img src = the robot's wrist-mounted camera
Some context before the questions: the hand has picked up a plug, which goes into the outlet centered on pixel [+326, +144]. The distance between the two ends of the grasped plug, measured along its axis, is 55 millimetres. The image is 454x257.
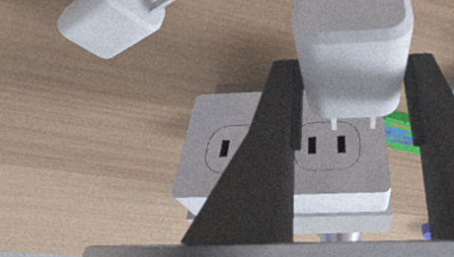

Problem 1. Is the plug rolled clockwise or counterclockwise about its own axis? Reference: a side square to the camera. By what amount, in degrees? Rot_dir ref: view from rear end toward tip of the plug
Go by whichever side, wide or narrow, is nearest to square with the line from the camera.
2 degrees counterclockwise
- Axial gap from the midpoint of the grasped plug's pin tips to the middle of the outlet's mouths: 35.0 mm
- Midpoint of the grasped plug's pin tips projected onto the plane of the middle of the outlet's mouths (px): [354, 164]
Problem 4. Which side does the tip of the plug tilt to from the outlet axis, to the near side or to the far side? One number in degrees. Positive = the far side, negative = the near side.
3
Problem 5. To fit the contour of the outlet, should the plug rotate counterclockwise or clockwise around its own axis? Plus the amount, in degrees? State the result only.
0 degrees
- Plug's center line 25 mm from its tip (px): [352, 80]
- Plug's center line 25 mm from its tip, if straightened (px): [351, 76]
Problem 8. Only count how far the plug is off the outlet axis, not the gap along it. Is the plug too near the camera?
Yes
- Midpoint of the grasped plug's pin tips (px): [353, 121]
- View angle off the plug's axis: 28 degrees
